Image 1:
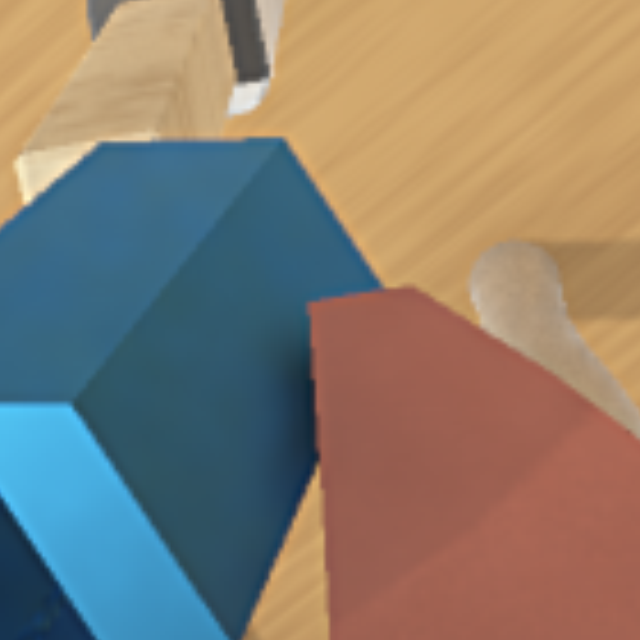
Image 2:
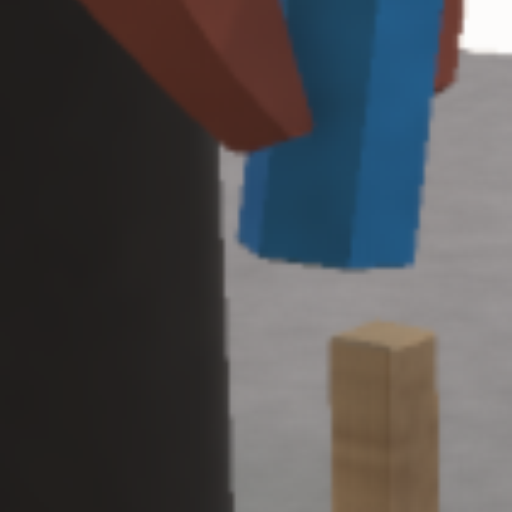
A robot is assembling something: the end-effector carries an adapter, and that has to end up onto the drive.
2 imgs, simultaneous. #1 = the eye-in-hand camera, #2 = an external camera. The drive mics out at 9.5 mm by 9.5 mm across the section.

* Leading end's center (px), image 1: [205, 296]
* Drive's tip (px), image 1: [100, 216]
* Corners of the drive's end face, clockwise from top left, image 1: [23, 165], [150, 143], [176, 267], [51, 288]
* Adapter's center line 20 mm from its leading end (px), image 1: [108, 430]
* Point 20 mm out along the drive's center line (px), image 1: [52, 324]
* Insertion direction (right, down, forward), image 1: [0.08, -0.18, 0.98]
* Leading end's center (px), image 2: [325, 254]
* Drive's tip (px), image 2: [383, 332]
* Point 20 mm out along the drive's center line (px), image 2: [380, 172]
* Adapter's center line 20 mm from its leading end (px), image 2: [343, 89]
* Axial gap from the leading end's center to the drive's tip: 11 mm
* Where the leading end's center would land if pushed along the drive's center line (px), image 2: [326, 343]
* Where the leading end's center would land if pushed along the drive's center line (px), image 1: [218, 239]
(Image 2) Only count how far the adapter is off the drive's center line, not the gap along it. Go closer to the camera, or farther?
Farther.
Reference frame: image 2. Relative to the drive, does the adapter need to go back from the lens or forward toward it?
Back from the lens, 4 mm.
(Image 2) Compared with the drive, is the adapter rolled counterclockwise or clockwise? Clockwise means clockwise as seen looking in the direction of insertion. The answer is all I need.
Counterclockwise
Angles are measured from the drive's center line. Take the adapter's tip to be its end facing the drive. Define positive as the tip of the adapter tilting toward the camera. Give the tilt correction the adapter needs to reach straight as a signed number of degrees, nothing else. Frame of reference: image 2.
-6
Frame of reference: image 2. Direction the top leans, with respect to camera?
Away from the camera.
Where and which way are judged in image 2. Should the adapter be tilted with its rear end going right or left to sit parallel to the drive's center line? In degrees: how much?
7° left
